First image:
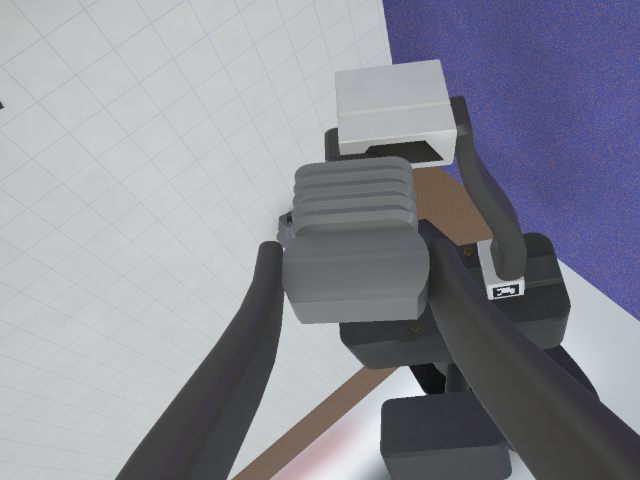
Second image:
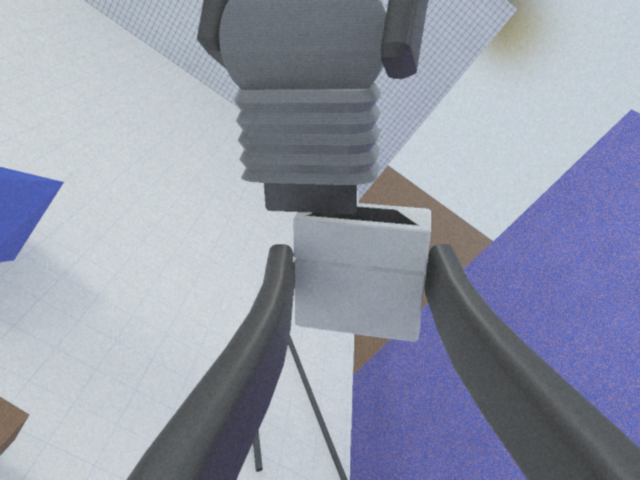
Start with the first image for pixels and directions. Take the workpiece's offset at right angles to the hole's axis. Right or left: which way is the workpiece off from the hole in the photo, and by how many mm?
Left, 13.3 mm

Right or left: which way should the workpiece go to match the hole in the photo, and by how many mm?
Right, 13.3 mm

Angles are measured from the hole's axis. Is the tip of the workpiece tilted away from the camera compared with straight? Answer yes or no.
yes

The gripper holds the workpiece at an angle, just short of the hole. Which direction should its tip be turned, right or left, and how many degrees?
Left, 2 degrees

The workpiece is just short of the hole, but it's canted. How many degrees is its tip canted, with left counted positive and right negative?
-2°

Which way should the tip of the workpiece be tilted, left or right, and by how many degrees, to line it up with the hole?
Left, 2 degrees
